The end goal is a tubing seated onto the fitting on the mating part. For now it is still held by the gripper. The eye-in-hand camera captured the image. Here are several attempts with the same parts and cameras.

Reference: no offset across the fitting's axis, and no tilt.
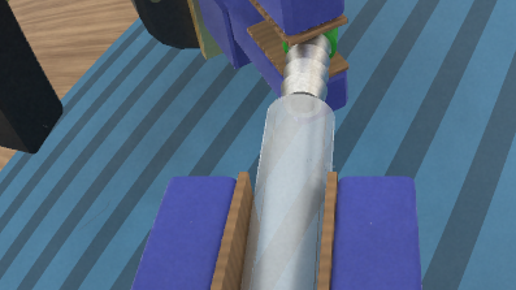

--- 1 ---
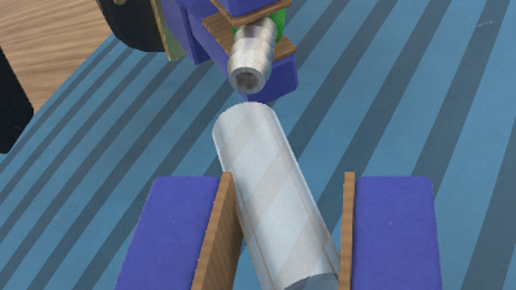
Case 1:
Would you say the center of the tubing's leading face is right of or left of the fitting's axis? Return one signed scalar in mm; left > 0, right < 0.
-1

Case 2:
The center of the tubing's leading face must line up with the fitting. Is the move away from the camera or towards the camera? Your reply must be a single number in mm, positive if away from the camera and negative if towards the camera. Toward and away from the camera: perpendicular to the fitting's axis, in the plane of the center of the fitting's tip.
-3

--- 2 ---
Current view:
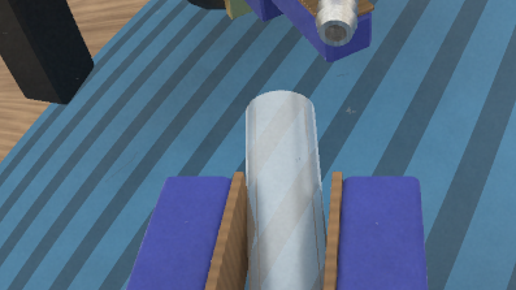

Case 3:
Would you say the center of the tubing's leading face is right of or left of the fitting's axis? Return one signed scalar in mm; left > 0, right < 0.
+10
